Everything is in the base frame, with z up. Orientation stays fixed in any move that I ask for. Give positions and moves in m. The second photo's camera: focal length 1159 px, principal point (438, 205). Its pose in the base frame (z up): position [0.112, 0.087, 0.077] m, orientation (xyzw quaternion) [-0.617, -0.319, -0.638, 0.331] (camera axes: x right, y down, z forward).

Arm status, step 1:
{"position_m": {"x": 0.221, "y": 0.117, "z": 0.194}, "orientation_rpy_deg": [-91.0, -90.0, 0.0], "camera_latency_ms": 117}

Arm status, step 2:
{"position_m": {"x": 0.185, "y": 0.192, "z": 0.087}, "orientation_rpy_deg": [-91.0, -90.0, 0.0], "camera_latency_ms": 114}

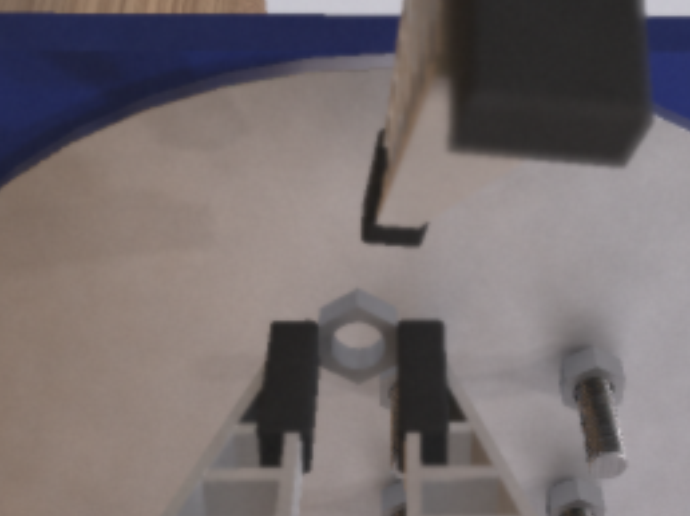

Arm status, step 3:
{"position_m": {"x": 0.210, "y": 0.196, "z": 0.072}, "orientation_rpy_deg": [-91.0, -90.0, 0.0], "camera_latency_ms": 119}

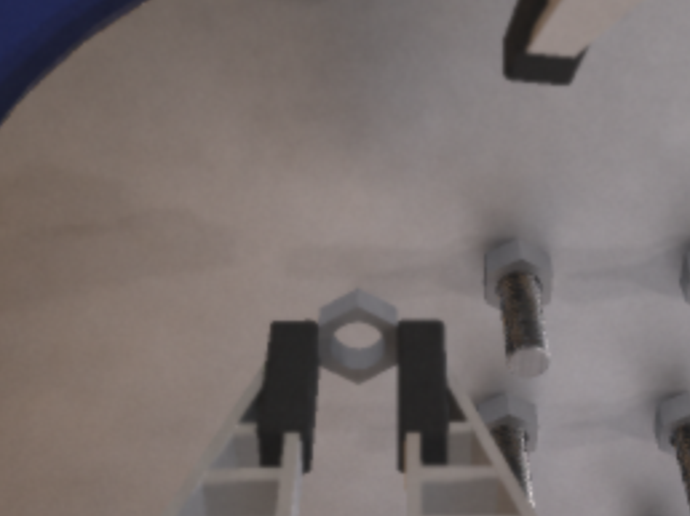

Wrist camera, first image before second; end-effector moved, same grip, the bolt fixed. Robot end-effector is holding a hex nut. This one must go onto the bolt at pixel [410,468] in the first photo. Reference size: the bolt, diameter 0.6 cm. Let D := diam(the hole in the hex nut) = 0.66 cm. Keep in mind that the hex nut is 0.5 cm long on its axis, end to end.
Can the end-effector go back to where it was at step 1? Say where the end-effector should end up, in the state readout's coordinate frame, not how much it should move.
{"x": 0.221, "y": 0.117, "z": 0.194}
